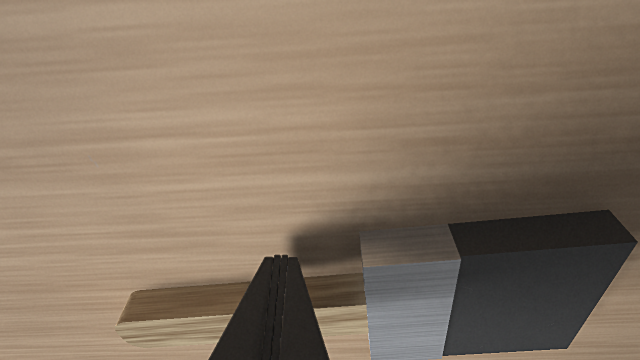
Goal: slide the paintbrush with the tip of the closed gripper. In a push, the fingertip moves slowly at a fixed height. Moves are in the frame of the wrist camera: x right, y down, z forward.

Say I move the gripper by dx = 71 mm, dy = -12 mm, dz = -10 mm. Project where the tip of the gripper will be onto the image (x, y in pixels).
[531, 237]

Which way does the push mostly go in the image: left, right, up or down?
right

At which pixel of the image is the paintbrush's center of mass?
[395, 301]

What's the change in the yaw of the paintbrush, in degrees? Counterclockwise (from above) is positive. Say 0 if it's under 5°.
-32

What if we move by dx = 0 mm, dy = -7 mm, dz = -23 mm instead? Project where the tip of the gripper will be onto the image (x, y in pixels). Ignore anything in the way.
[274, 266]

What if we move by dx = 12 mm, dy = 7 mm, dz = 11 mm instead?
[321, 284]

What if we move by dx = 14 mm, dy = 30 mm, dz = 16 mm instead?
[325, 343]
